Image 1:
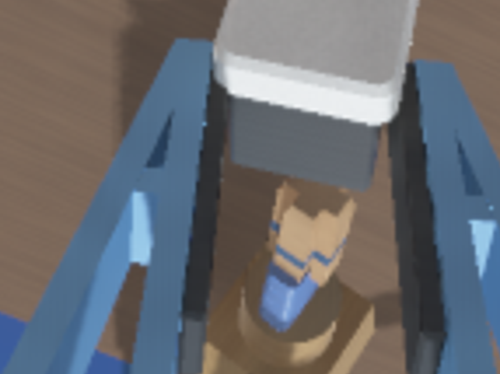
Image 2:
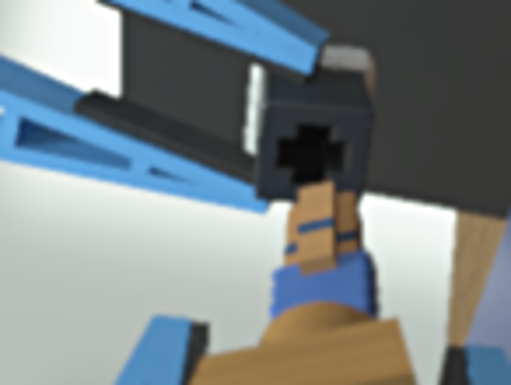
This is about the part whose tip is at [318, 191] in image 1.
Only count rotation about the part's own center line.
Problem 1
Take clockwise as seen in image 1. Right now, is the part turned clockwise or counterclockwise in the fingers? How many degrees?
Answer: clockwise, 21°
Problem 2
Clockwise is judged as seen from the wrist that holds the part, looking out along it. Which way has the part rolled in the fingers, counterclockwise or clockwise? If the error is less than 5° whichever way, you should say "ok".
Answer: counterclockwise
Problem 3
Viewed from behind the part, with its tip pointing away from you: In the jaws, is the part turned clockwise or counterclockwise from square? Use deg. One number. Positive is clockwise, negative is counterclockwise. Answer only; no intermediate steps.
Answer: -21
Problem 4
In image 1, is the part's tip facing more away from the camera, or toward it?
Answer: toward
